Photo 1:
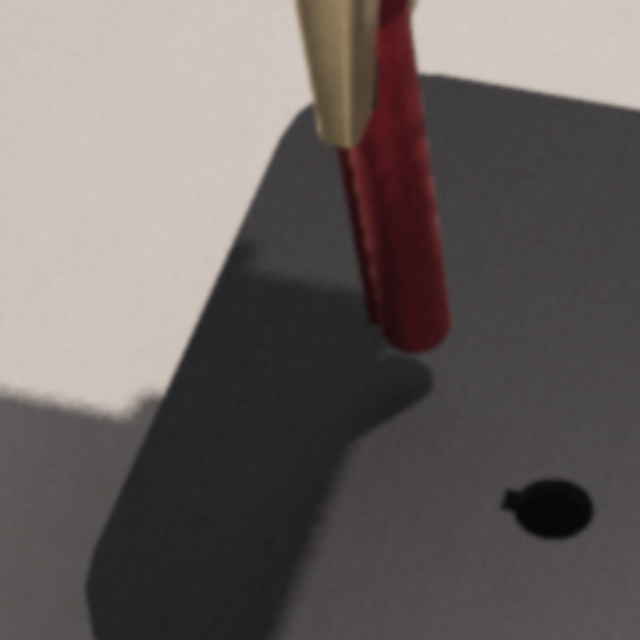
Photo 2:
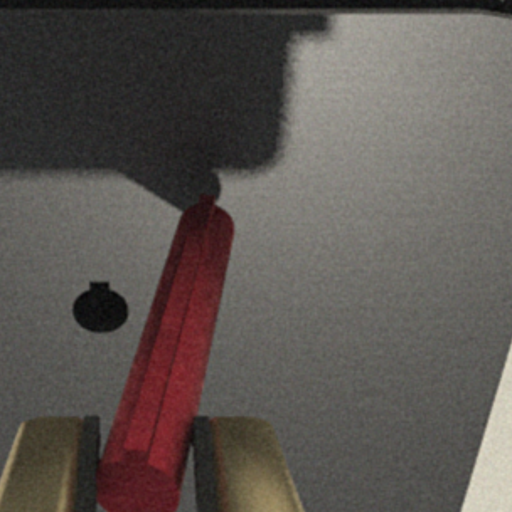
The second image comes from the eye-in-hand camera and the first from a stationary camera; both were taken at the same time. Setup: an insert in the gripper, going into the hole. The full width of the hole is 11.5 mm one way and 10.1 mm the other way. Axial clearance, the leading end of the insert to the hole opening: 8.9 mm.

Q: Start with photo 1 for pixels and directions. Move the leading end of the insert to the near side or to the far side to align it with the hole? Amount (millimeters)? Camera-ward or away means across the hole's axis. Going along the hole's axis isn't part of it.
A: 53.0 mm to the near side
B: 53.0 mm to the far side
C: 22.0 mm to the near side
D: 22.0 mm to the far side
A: C

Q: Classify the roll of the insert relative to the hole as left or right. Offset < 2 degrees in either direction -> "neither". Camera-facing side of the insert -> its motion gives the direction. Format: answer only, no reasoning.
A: neither

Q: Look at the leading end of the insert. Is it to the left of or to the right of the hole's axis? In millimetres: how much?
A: 17.7 mm left

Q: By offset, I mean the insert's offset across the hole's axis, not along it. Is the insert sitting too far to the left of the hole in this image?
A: Yes

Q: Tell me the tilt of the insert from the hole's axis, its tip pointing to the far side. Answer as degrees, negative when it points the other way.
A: 10

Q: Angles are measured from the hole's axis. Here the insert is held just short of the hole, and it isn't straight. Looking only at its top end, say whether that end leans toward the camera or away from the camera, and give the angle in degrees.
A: Toward the camera, 10°

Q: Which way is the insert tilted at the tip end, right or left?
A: Right

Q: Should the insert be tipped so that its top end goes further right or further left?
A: right
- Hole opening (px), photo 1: [553, 509]
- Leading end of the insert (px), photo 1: [416, 324]
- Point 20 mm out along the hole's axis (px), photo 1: [561, 394]
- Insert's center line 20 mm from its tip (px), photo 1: [400, 222]
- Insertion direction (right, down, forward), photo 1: [0.01, 0.52, 0.85]
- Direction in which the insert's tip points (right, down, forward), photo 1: [0.10, 0.37, 0.92]
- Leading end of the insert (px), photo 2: [206, 228]
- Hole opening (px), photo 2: [100, 311]
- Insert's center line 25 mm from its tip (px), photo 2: [182, 319]
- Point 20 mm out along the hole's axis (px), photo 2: [94, 386]
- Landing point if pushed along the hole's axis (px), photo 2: [203, 200]
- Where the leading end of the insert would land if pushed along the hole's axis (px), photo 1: [416, 375]

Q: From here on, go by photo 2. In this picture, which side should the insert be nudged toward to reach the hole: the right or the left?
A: It should be nudged toward the left.

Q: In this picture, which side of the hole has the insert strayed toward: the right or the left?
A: It has strayed toward the right.
